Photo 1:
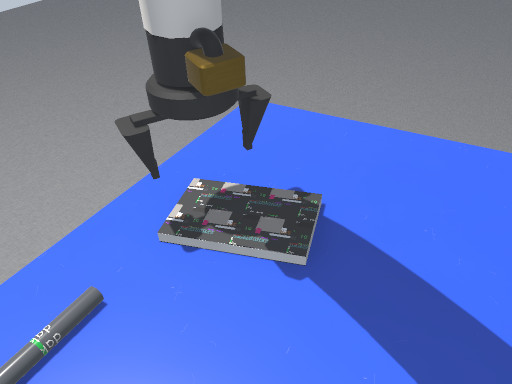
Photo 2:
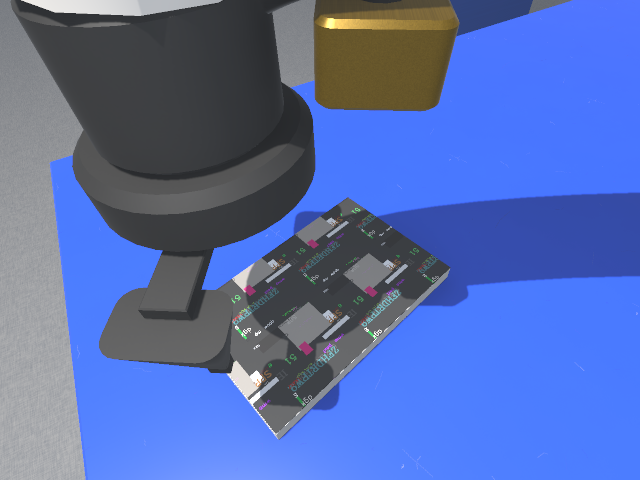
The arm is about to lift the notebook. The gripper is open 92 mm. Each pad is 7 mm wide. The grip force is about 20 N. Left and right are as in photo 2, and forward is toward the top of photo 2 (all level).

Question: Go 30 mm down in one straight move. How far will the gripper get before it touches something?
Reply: All the way
